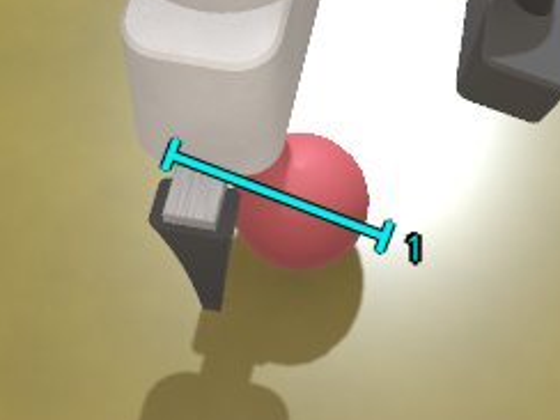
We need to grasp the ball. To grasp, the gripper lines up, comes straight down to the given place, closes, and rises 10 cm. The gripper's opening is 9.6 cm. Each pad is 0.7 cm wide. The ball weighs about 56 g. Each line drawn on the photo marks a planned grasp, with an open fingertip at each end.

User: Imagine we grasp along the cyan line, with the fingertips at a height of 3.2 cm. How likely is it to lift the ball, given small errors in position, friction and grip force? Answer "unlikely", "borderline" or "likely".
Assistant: likely
